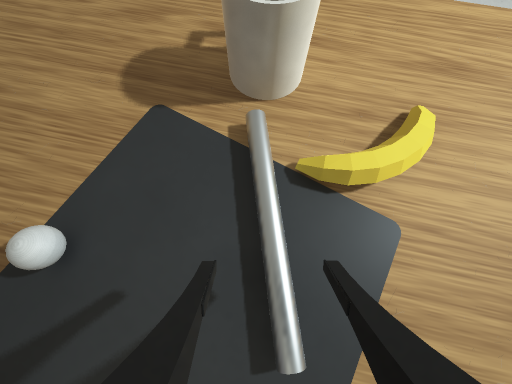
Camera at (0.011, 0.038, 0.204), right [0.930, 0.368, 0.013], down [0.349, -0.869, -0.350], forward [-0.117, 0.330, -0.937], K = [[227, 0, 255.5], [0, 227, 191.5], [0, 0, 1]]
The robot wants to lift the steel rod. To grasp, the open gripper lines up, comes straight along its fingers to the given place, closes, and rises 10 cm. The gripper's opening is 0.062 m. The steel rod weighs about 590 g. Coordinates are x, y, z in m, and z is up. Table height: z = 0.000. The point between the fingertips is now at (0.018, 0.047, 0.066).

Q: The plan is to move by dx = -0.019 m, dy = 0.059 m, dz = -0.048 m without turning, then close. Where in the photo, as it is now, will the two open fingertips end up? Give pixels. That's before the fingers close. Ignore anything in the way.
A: (233, 193) and (304, 193)

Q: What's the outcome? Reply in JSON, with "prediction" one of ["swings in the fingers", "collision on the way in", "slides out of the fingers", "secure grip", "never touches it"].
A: {"prediction": "slides out of the fingers"}
